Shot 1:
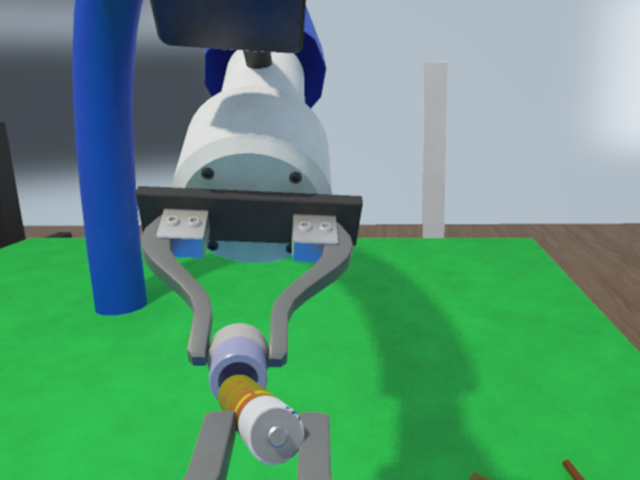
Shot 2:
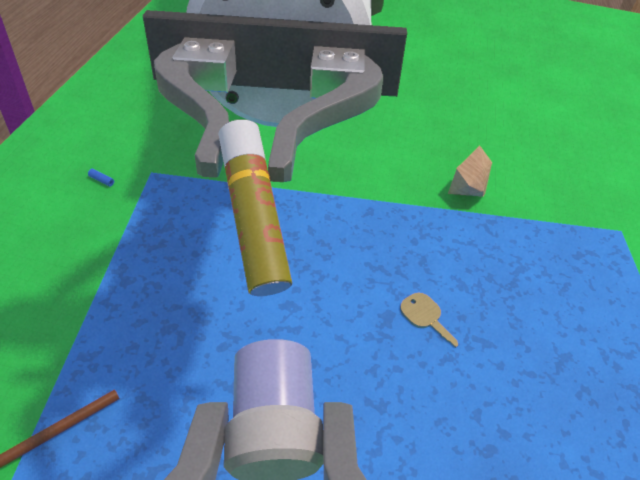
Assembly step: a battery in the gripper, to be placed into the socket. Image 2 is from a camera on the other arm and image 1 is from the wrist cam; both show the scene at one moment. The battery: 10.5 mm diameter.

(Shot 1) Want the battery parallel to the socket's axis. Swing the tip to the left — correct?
No

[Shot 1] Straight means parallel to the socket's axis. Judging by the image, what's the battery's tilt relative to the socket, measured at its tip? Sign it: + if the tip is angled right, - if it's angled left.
-9°

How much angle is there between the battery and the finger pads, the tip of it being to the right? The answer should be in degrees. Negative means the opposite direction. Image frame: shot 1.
-17

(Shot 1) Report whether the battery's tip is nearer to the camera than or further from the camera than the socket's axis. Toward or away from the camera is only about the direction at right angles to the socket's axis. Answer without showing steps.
Nearer

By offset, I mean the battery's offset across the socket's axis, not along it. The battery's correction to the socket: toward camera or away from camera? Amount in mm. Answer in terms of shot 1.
Away from camera, 2.9 mm.

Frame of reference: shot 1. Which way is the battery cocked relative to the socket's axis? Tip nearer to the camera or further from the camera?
Further

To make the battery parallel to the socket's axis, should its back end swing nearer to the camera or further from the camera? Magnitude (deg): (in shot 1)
16° further
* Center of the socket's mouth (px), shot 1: (238,380)
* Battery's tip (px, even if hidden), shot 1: (238,395)
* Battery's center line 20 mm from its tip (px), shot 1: (252,410)
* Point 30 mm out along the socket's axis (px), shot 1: (237,435)
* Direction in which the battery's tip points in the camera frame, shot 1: [-0.30, 0.11, 0.95]
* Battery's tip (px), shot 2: (270,289)
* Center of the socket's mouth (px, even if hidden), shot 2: (272,356)
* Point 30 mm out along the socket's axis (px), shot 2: (270,246)
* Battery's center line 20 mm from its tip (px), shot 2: (255,212)
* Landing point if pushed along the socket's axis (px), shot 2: (272,350)
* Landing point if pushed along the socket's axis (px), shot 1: (238,371)
